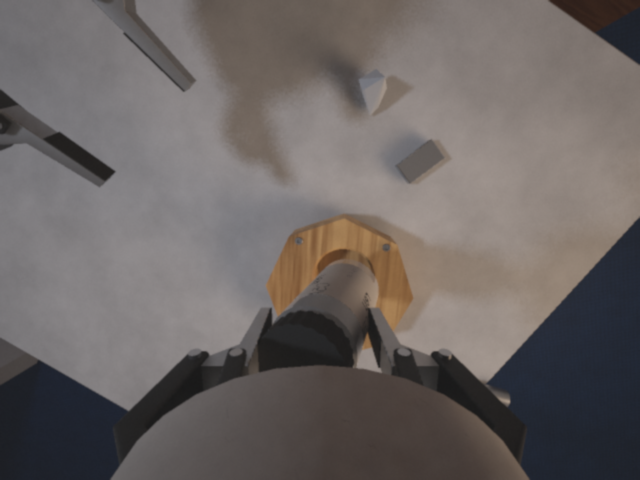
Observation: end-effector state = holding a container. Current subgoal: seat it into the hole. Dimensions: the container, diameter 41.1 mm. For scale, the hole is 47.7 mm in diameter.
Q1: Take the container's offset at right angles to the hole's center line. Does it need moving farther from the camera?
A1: Yes.
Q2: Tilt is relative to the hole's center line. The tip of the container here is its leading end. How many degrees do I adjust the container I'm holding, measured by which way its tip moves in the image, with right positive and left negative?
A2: -13°
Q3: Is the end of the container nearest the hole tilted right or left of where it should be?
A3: right
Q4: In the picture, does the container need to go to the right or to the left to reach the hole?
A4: It needs to go to the left.
